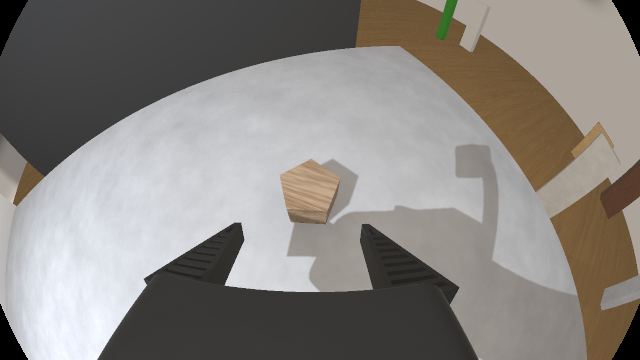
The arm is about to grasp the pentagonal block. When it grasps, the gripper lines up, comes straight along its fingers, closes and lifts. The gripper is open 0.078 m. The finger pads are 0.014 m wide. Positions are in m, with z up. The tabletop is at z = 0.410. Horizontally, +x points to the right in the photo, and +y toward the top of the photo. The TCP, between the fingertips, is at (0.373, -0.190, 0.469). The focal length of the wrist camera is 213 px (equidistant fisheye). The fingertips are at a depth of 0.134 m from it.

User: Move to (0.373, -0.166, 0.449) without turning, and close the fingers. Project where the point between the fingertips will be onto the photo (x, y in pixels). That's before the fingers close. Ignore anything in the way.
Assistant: (303, 210)

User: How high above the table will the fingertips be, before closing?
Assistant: 0.039 m

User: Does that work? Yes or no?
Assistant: No

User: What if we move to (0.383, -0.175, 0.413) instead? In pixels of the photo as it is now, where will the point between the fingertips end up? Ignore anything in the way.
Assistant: (317, 234)

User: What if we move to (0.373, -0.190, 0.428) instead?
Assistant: (304, 247)

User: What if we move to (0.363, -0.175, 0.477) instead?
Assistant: (285, 206)

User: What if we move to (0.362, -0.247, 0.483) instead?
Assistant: (275, 325)
